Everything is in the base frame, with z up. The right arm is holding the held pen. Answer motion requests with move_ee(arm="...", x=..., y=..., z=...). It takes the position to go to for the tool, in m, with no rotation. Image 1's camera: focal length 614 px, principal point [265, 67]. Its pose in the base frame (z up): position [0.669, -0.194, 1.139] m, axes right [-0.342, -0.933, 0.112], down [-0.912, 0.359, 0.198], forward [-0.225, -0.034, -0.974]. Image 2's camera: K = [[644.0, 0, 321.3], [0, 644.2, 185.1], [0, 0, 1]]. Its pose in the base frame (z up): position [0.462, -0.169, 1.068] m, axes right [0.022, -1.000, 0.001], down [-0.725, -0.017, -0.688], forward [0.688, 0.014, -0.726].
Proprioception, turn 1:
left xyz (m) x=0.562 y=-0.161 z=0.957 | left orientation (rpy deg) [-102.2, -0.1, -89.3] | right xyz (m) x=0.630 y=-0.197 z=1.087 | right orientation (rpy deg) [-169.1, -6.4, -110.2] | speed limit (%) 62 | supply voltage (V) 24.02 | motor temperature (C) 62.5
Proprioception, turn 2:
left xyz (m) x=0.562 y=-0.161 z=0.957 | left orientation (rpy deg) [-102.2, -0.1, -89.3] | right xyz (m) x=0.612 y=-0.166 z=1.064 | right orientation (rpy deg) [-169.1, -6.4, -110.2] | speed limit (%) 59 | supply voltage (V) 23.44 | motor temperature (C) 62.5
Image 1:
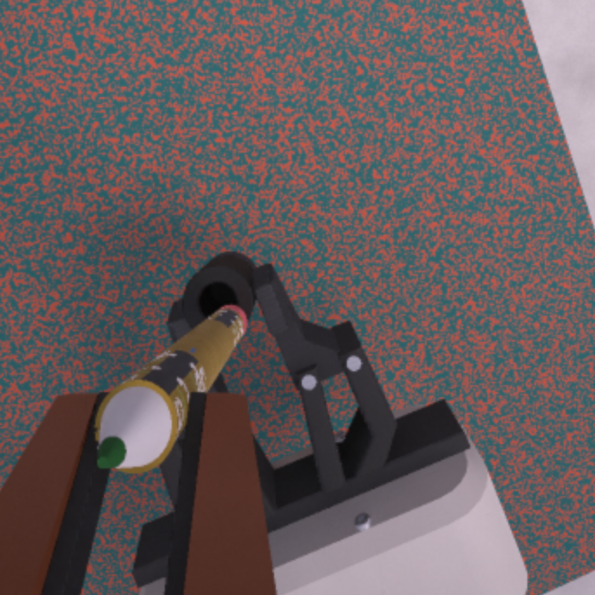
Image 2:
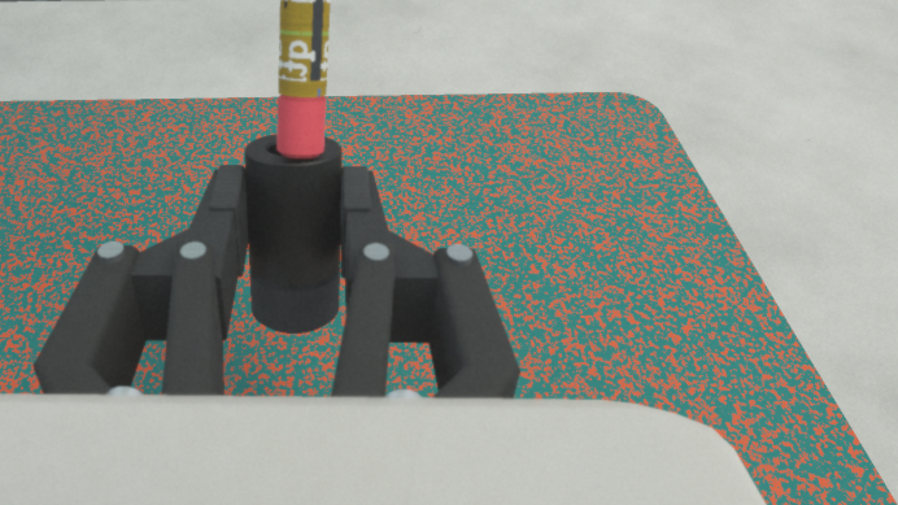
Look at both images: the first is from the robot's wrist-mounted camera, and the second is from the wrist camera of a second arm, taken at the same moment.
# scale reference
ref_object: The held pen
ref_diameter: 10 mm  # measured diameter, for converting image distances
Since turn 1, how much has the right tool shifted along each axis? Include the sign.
x=-0.018 y=0.031 z=-0.023

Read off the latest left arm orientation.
[-102.2, -0.1, -89.3]

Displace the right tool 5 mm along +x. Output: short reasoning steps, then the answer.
Now at x=0.612 y=-0.166 z=1.064
Move by x=0.005 y=0.000 z=0.000
x: 0.612 + 0.005 = 0.617
y: -0.166 + 0.000 = -0.166
z: 1.064 + 0.000 = 1.064
So: move_ee(arm="right", x=0.617, y=-0.166, z=1.064)
